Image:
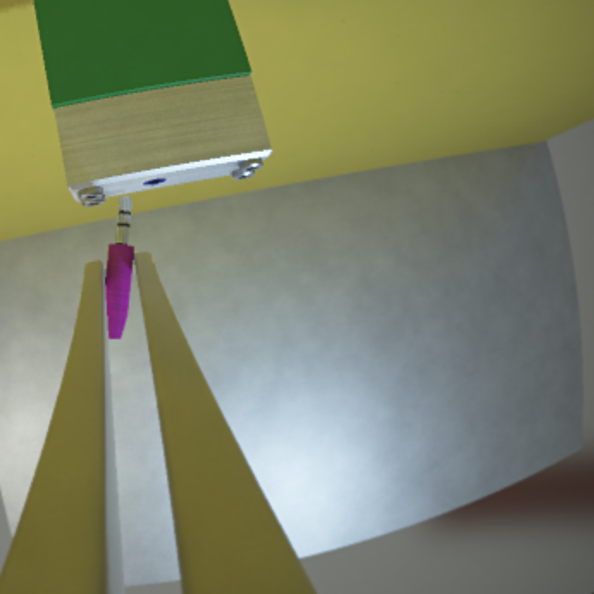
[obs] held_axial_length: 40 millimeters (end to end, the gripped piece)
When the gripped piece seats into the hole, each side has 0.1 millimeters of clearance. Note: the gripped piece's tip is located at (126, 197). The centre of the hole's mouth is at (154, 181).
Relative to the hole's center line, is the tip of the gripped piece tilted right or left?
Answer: Right
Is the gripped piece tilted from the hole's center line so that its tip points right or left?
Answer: Right
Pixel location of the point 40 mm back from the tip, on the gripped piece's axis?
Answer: (112, 337)
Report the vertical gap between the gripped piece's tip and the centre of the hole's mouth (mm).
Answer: 2.2 mm
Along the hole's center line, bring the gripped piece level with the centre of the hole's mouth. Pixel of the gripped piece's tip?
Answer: (124, 189)
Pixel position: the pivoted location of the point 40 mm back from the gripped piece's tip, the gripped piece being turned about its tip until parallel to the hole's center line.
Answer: (152, 335)
